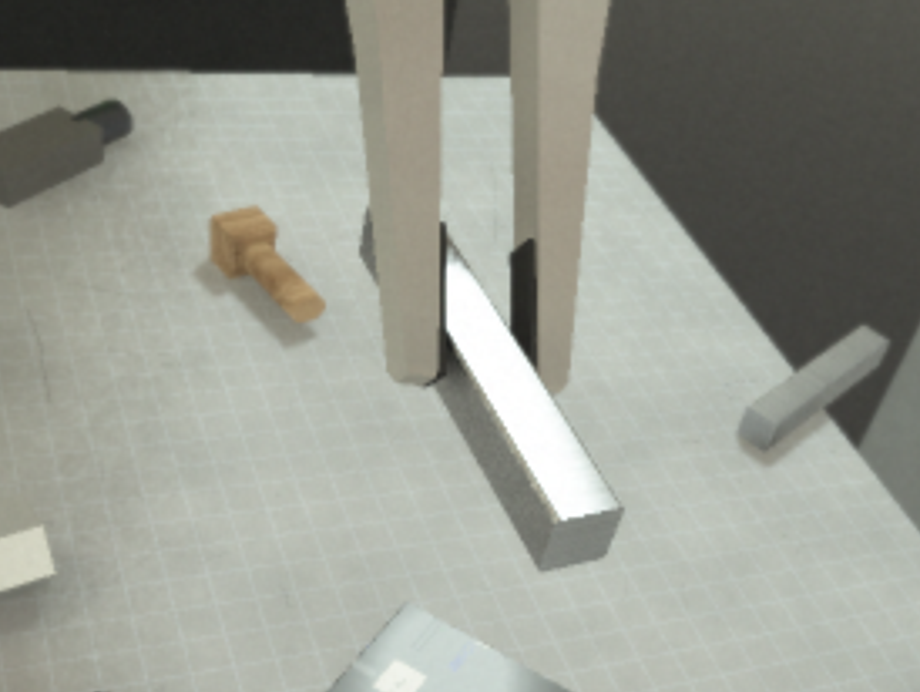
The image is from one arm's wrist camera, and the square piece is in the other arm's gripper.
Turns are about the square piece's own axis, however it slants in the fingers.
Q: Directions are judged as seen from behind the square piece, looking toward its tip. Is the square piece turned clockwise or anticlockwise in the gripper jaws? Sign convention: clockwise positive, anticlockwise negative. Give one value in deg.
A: 10
